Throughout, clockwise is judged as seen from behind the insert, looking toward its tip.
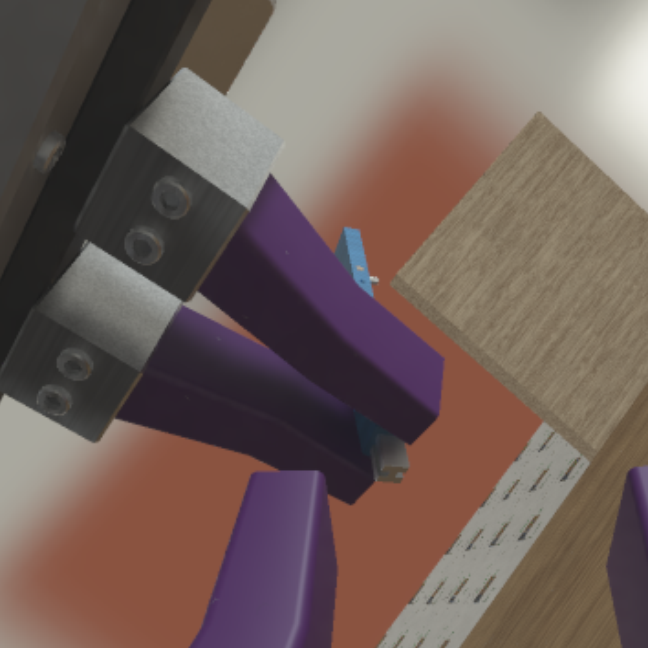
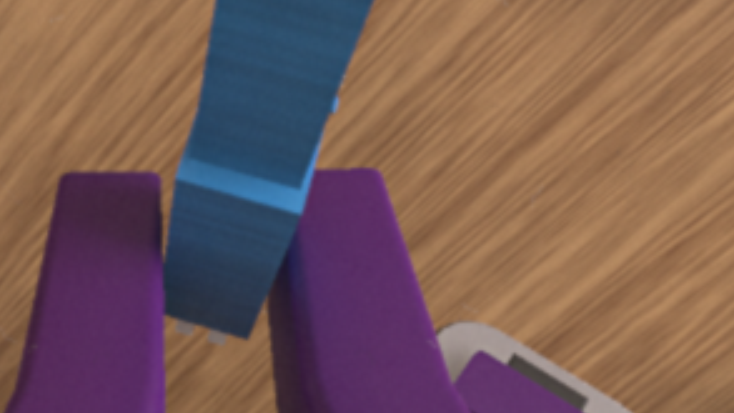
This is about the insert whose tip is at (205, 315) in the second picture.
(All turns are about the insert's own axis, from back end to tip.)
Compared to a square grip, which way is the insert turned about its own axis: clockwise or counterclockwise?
clockwise

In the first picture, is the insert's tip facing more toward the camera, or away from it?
toward

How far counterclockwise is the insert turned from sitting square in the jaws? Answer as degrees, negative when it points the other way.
-17
